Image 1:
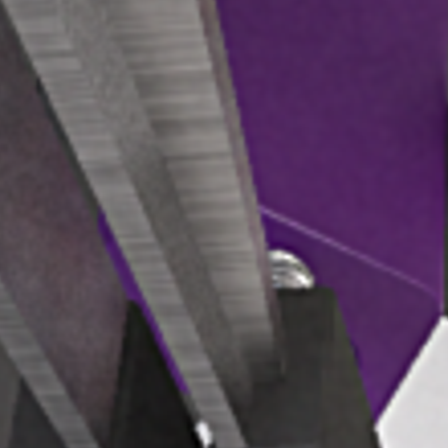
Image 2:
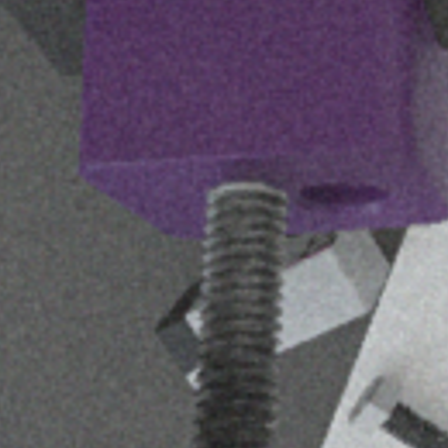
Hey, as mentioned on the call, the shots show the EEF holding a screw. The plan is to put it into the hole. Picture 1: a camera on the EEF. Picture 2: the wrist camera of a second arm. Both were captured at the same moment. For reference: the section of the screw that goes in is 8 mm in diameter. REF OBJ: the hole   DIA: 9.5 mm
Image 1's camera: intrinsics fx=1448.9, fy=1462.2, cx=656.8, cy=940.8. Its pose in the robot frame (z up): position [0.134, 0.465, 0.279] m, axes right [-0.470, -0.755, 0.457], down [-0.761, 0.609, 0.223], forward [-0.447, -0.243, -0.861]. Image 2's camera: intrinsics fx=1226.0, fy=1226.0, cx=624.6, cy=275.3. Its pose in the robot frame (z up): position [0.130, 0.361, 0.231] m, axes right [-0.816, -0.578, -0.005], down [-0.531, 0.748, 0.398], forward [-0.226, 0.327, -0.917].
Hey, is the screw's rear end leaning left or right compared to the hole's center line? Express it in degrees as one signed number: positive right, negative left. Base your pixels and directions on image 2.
-2
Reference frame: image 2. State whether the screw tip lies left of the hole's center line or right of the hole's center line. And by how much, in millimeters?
9.6 mm left
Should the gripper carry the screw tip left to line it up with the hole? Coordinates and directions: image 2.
No
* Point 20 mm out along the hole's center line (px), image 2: (345, 384)
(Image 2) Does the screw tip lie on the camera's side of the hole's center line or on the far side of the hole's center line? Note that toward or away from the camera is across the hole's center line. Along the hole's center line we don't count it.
Camera's side
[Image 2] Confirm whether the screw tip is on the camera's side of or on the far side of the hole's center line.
Camera's side
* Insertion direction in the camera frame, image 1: [-0.05, -0.90, 0.44]
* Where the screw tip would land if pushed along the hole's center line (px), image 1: (278, 269)
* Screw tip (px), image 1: (277, 282)
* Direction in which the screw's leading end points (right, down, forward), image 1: [-0.06, -0.87, 0.49]
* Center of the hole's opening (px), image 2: (345, 199)
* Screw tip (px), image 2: (248, 194)
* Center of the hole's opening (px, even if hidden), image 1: (311, 359)
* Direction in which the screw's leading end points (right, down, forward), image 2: [-0.03, -0.96, 0.29]
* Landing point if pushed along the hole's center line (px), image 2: (249, 176)
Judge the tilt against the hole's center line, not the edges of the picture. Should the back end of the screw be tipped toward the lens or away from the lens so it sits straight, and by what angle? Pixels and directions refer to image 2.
Away from the lens, 3°
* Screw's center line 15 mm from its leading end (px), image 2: (240, 341)
